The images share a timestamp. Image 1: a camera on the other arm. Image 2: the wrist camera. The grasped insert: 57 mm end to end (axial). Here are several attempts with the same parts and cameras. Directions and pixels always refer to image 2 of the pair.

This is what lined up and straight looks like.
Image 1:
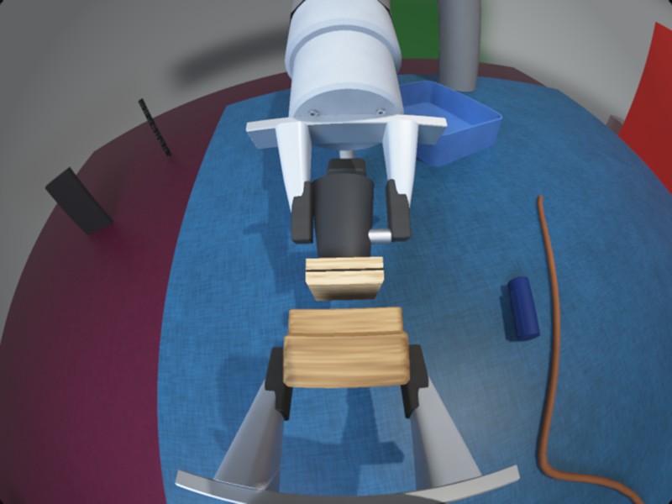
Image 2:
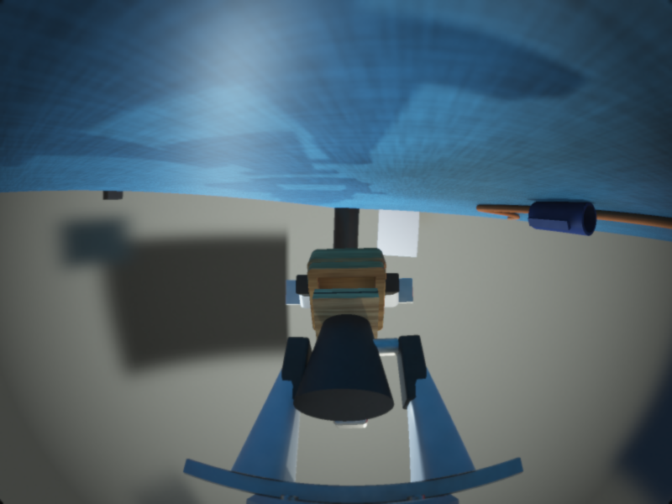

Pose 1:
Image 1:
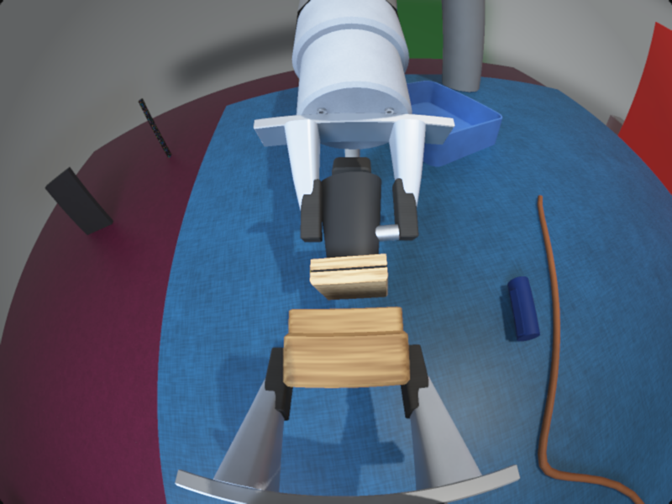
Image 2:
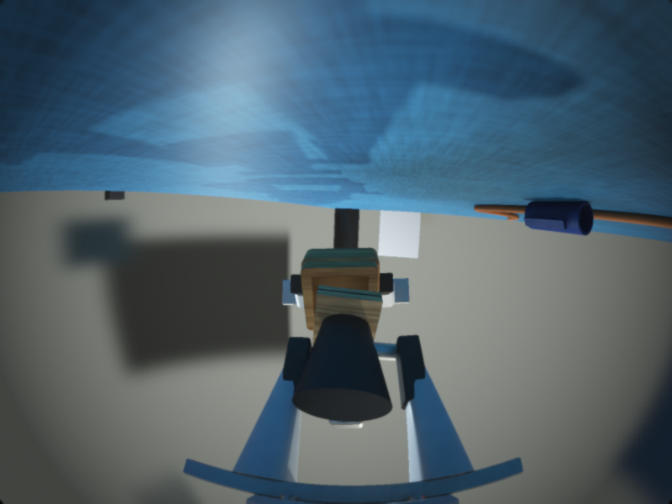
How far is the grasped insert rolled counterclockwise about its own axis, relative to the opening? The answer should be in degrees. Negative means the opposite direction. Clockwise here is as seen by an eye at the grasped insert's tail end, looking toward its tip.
-8.7
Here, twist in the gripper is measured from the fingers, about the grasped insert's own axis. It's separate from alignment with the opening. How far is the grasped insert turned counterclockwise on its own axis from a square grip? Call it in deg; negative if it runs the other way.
-8.7
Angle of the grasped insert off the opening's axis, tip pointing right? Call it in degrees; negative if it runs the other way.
-0.4
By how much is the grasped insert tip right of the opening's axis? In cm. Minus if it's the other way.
0.35
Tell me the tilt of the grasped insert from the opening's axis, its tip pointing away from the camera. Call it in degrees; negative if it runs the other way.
-0.2

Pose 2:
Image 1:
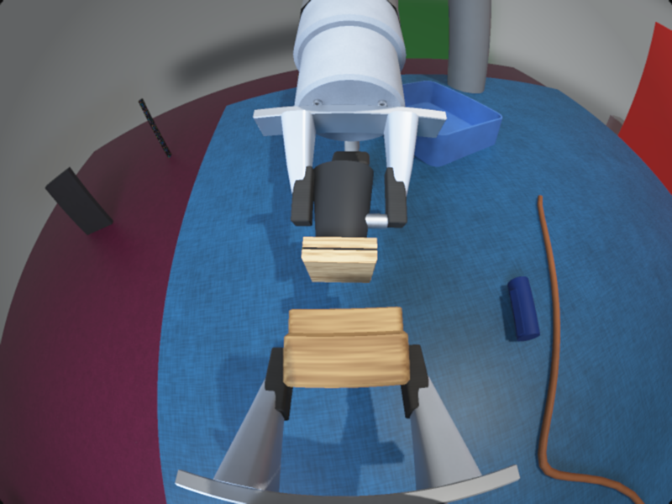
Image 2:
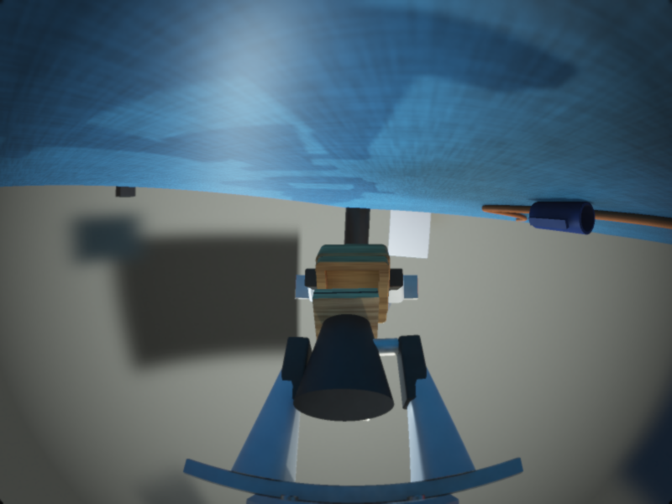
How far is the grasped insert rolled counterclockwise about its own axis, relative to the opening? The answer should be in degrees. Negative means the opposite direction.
0.0
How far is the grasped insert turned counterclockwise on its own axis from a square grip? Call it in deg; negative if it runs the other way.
0.0
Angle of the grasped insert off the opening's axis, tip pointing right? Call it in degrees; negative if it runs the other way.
-2.7
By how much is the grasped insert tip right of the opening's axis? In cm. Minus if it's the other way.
-0.21

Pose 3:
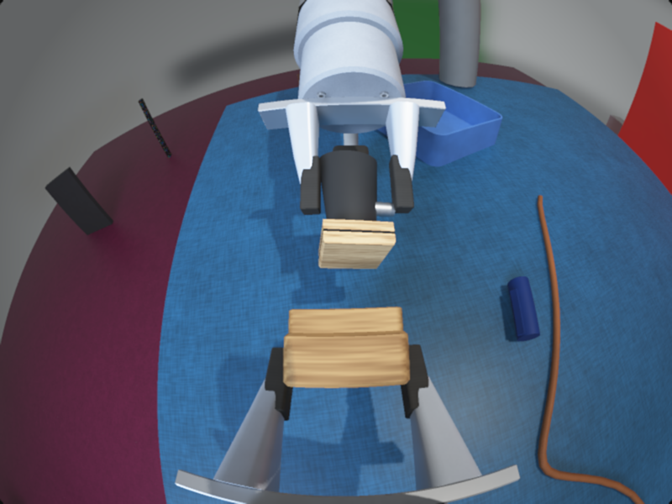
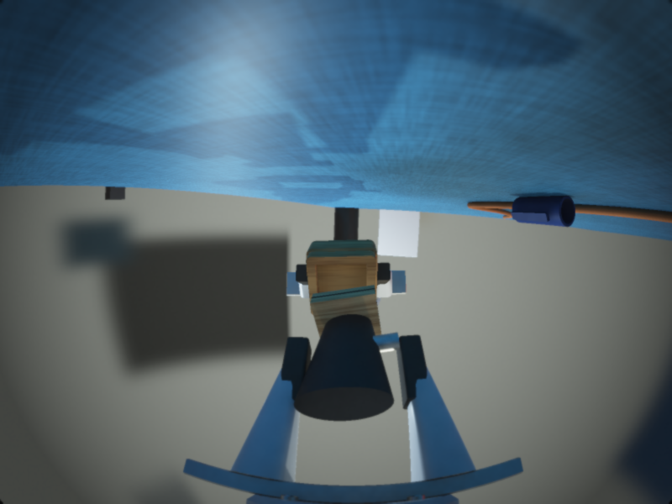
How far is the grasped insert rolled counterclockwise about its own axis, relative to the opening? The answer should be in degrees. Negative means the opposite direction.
8.9
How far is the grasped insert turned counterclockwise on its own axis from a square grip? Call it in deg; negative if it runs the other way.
8.9
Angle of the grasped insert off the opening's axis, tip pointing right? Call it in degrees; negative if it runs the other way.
0.9
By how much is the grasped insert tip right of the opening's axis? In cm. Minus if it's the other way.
0.44
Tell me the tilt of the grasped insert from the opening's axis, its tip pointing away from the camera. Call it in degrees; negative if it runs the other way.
0.7

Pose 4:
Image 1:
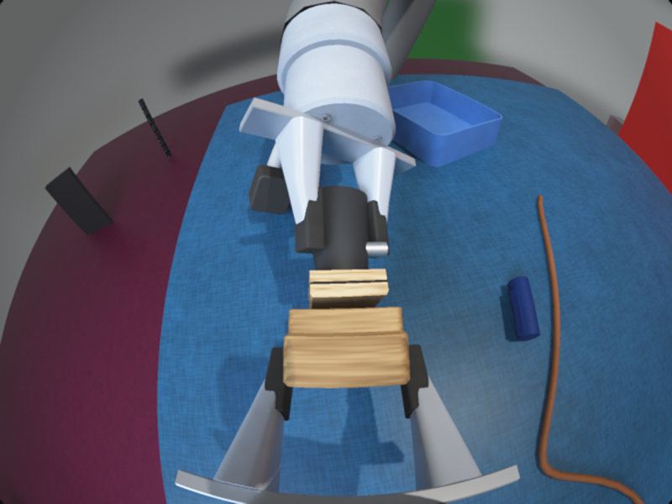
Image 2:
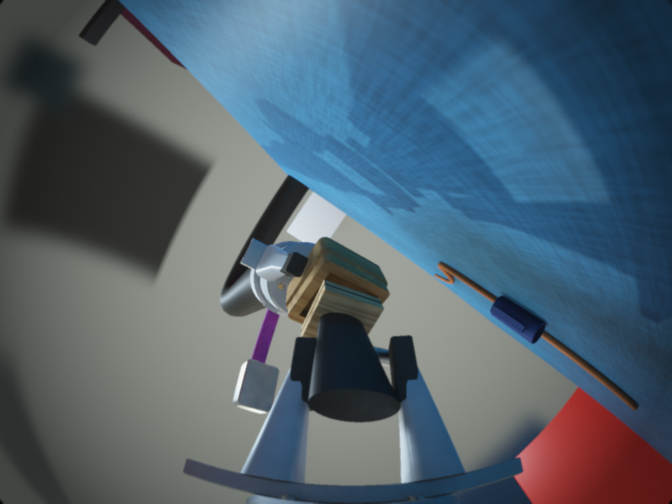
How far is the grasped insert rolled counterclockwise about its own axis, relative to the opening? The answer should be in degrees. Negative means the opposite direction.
8.8
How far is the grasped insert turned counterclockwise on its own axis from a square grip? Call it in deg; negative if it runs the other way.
-26.6
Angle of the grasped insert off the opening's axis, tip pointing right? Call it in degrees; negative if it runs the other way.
0.4
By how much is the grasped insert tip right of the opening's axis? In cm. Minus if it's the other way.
-0.01
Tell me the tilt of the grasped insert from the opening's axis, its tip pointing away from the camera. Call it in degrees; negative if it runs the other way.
4.6

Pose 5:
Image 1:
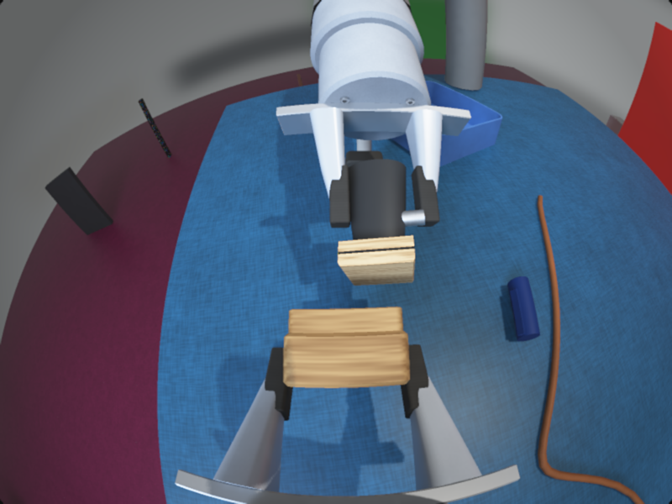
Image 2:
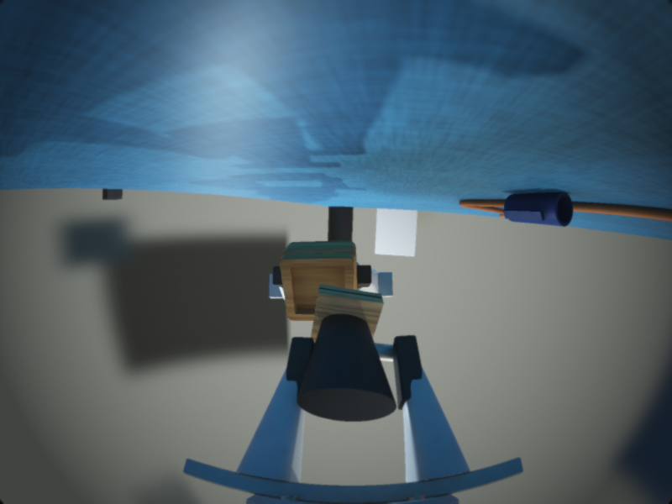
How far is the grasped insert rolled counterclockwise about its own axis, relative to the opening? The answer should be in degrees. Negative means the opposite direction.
-12.7
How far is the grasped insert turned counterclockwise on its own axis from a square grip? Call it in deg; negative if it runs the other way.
-12.7
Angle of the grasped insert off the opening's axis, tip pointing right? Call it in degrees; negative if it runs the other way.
-2.4
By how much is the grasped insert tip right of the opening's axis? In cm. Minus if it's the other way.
1.55
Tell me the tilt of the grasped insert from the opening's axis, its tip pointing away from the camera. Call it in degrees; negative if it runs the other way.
0.3
